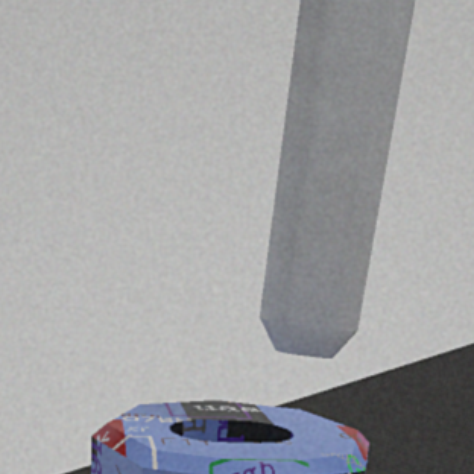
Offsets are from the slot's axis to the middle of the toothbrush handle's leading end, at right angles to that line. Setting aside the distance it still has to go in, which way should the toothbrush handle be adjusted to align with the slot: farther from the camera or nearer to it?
Nearer
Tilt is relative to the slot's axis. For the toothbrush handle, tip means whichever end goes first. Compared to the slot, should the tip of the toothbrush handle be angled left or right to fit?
Right.
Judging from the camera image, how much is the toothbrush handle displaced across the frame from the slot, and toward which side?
9.0 mm toward the right
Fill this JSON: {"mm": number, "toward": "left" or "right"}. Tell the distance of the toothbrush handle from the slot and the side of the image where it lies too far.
{"mm": 9.0, "toward": "right"}
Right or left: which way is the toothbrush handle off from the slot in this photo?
It's off to the right.
